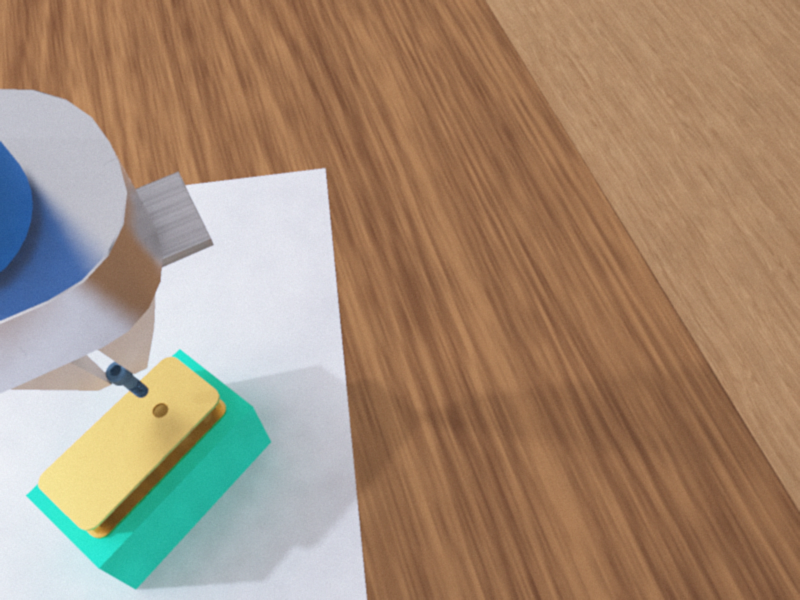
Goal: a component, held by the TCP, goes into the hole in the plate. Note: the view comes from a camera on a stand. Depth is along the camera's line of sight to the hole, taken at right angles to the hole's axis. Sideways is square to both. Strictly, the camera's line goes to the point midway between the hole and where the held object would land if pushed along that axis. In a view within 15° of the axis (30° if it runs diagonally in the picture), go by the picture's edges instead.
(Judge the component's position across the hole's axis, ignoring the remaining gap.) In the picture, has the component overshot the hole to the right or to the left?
It has overshot to the left.
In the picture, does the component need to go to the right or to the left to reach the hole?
It needs to go to the right.
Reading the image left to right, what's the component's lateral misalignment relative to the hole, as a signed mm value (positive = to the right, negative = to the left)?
-1.1 mm
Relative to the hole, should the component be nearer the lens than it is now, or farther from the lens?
Nearer
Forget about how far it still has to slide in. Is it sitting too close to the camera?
No
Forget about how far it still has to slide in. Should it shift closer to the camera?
Yes
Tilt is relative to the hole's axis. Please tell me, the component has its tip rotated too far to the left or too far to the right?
Too far to the right.
